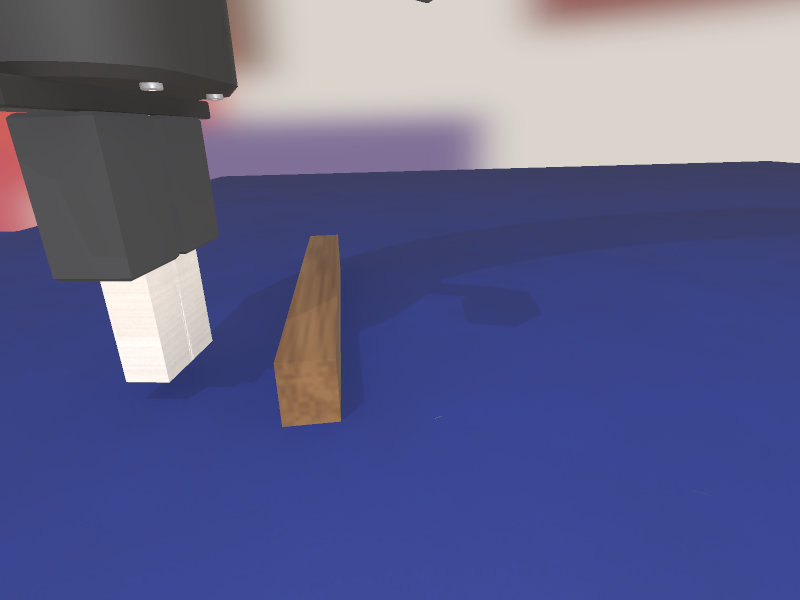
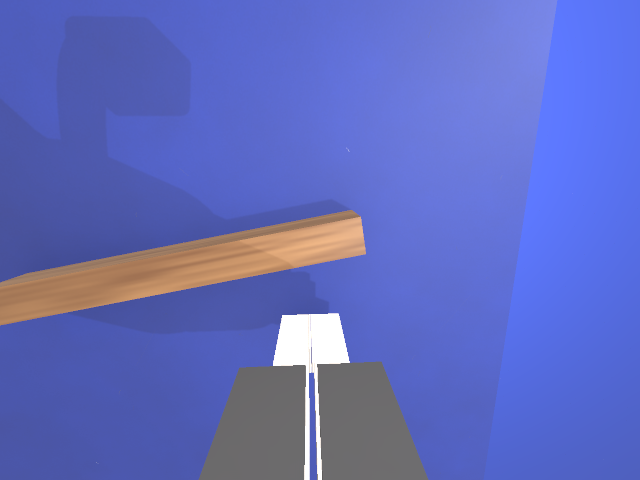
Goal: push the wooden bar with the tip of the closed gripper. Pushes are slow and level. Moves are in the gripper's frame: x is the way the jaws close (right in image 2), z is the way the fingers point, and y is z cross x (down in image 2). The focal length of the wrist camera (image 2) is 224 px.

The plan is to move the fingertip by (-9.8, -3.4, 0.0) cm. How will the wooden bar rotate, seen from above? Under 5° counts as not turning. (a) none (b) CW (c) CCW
b
